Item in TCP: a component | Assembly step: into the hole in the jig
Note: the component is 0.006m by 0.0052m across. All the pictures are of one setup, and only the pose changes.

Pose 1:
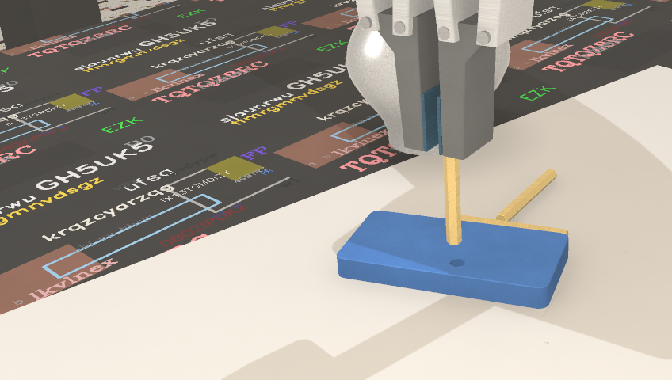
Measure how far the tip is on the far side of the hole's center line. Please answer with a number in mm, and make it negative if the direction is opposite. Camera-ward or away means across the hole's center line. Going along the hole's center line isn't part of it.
+1
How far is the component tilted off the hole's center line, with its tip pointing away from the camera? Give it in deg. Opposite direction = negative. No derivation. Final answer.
0
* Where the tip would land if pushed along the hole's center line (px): (455, 261)
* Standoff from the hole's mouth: 9 mm

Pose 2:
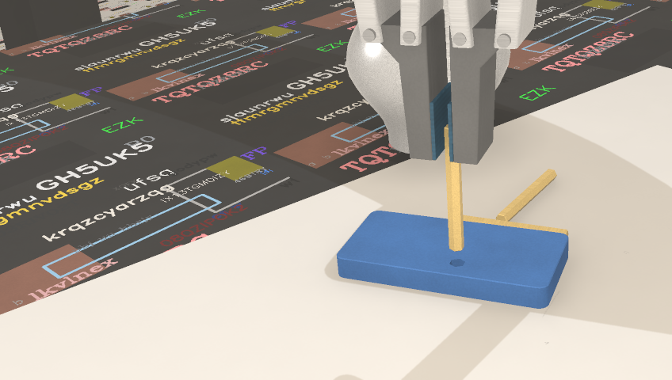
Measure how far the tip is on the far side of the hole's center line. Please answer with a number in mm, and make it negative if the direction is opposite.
0
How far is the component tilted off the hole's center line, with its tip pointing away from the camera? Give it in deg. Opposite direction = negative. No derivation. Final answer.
0
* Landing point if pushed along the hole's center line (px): (457, 262)
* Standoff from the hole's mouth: 7 mm
